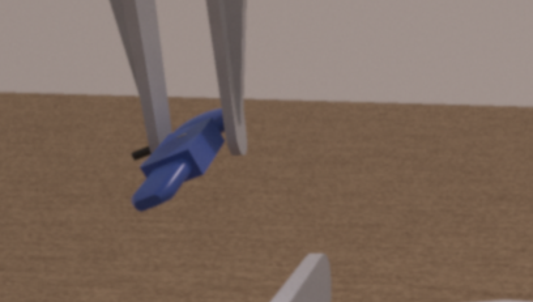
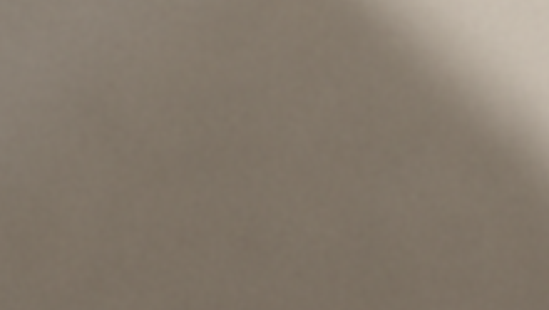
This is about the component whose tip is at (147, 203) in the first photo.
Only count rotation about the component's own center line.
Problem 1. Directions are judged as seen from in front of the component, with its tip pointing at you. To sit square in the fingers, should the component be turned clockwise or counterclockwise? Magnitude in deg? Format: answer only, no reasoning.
clockwise, 17°
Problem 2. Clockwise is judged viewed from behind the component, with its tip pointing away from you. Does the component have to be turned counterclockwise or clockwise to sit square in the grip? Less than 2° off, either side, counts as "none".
counterclockwise
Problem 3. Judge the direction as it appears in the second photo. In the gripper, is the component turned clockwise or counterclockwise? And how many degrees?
clockwise, 17°
